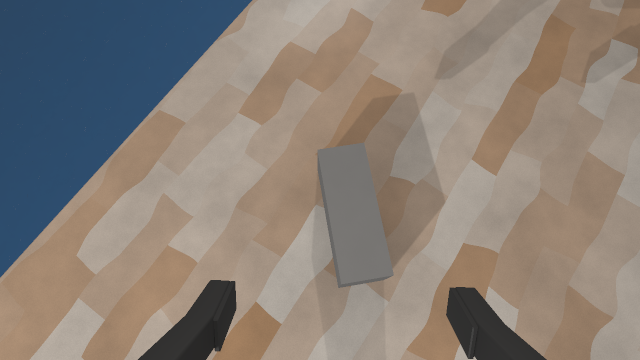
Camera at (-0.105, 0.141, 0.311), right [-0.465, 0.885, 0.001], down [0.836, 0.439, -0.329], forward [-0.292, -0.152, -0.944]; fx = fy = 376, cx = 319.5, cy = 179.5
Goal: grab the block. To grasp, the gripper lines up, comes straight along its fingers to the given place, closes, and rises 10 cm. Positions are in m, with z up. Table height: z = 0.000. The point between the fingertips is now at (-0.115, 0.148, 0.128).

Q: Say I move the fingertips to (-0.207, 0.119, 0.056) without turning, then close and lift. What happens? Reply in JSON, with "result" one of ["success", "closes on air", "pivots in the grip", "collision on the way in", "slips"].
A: {"result": "closes on air"}
